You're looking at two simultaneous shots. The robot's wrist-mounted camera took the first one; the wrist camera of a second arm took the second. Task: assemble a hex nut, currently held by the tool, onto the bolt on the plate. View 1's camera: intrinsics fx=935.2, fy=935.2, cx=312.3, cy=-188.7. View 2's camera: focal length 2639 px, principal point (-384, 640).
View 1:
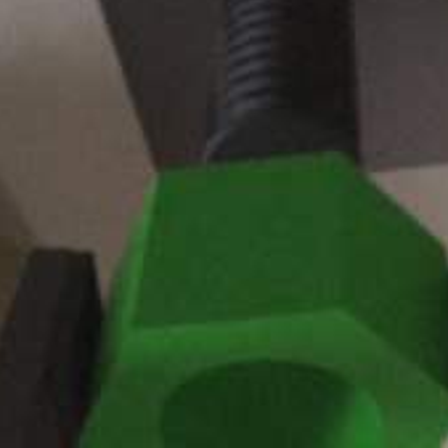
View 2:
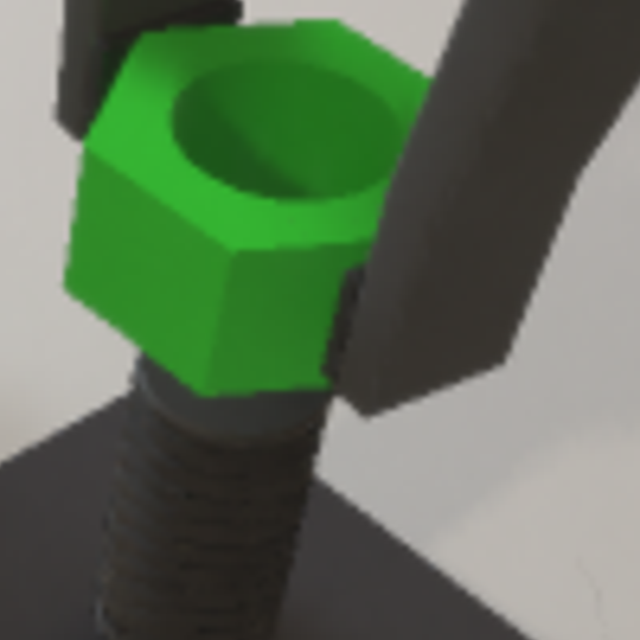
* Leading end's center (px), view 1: (276, 262)
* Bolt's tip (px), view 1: (281, 173)
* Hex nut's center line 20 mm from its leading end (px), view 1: (269, 423)
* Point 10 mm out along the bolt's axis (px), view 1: (278, 234)
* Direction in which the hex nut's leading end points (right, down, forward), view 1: [0.00, -0.47, 0.88]
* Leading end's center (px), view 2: (254, 275)
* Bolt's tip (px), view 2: (235, 370)
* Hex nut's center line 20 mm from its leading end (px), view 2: (285, 132)
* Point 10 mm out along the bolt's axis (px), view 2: (249, 305)
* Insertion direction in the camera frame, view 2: [0.01, 0.67, 0.74]
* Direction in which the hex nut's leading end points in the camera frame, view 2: [0.01, 0.67, 0.74]
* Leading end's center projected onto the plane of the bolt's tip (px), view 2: (234, 369)
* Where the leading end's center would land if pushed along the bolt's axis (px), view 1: (279, 173)
